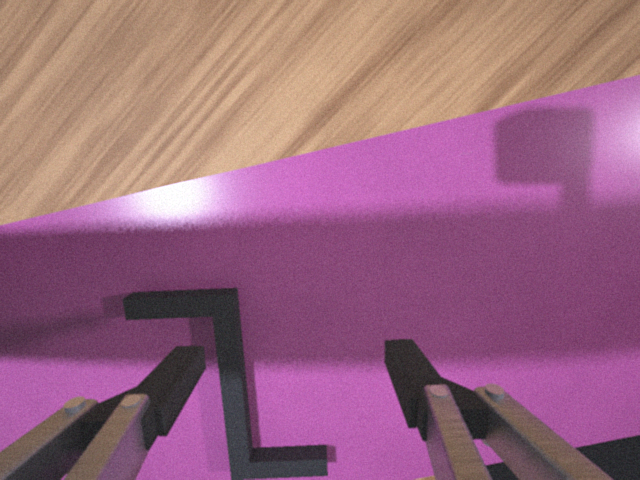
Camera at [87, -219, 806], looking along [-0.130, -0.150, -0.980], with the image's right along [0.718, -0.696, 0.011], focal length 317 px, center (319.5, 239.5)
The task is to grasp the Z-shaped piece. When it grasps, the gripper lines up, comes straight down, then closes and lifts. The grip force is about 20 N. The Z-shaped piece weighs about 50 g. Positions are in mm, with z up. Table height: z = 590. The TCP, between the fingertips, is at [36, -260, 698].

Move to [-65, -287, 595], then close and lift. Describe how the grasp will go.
It's held firmly, and lifts cleanly.

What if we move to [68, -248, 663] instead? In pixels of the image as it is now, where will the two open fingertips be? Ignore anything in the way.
[257, 253] and [402, 249]
